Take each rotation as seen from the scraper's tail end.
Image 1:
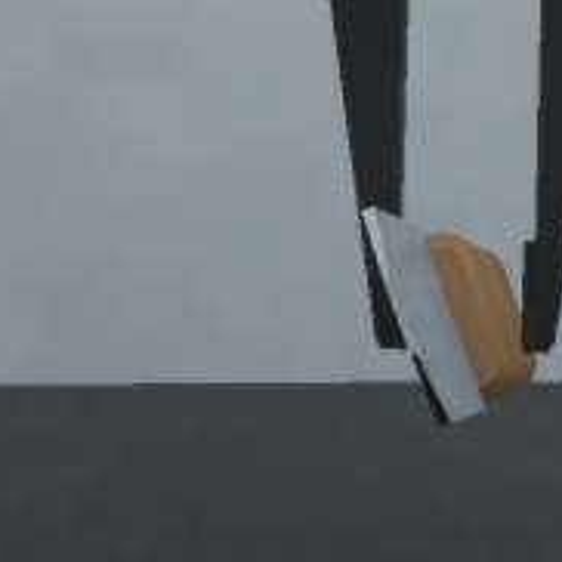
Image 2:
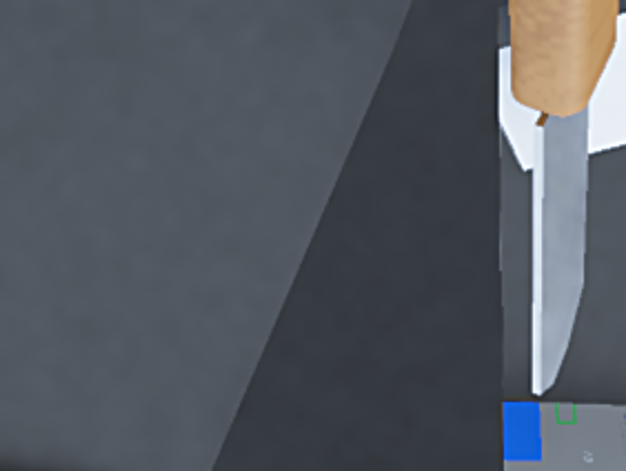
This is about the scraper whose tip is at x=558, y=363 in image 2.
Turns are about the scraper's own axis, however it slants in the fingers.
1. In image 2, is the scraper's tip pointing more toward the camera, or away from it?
away
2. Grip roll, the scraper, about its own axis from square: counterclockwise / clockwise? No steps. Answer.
clockwise
